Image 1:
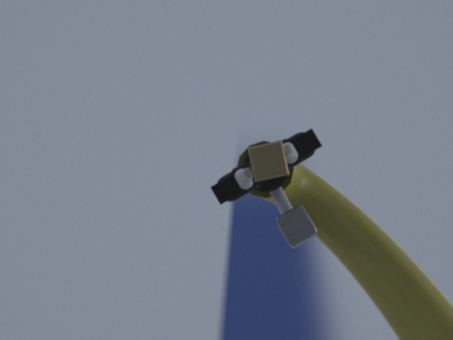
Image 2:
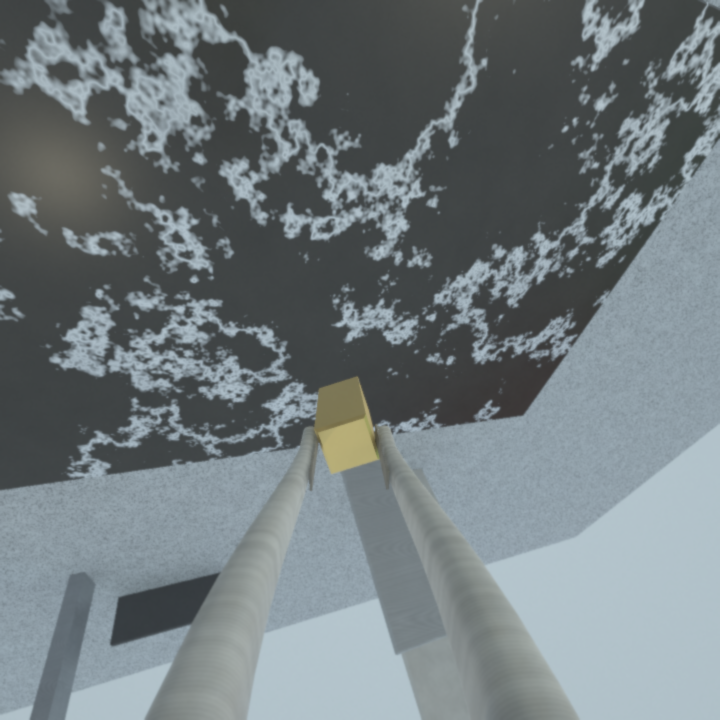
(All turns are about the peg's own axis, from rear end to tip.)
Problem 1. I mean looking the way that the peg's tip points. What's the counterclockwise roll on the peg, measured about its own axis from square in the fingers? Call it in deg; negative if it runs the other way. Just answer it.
18
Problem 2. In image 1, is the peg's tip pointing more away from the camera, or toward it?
toward
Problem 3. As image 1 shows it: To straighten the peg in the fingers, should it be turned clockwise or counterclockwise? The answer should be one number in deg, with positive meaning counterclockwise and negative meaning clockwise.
18
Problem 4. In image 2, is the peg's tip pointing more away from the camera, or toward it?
away
